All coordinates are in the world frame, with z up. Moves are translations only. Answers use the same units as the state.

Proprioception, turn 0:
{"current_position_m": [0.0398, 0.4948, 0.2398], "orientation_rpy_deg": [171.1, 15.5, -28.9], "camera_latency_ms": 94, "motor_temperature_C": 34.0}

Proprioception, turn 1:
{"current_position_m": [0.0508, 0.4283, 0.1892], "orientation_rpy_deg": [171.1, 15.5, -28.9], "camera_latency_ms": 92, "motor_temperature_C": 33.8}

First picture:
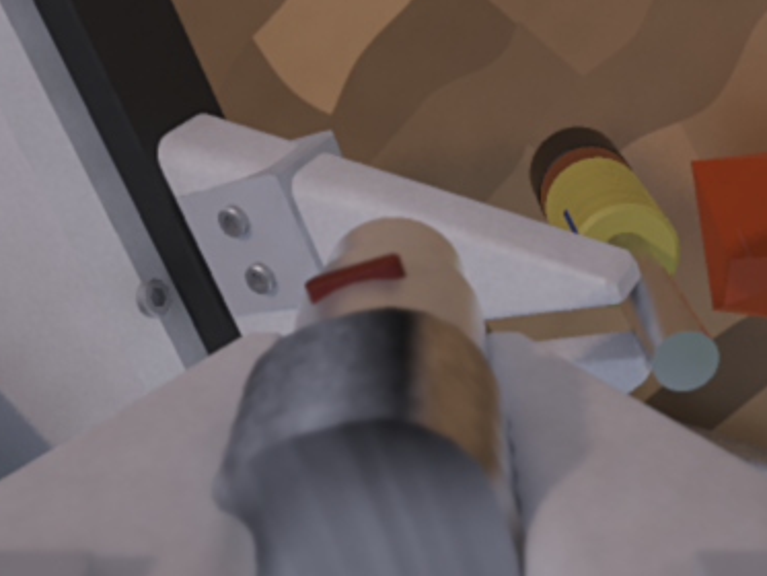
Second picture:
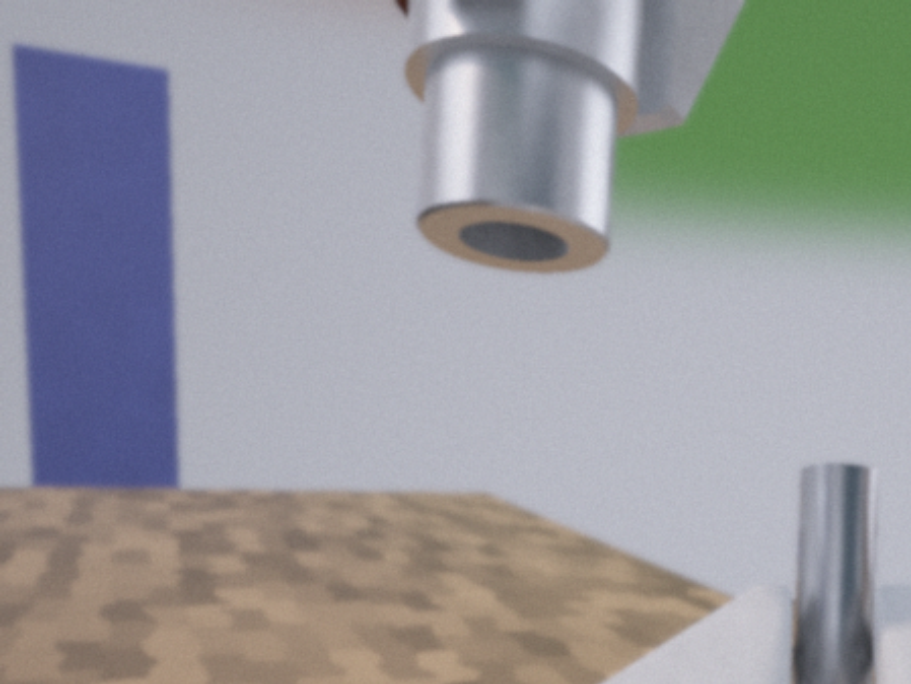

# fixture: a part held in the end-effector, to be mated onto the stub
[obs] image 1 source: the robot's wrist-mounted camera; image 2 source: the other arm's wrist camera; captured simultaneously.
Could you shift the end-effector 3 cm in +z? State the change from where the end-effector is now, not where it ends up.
[0.0000, 0.0000, 0.0300]
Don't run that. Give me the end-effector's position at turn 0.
[0.0398, 0.4948, 0.2398]
